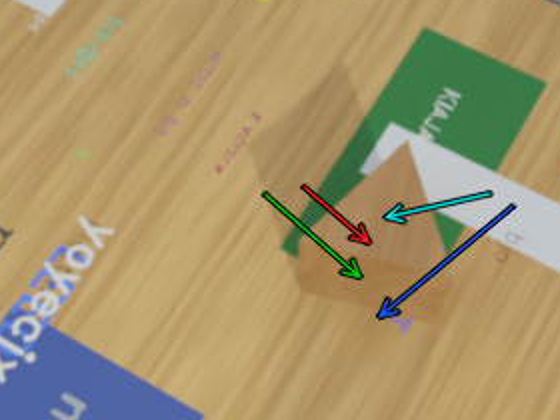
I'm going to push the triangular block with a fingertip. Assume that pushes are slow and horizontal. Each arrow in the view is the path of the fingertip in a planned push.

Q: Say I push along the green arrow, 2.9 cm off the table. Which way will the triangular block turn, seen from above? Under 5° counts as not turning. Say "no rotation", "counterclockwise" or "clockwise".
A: counterclockwise
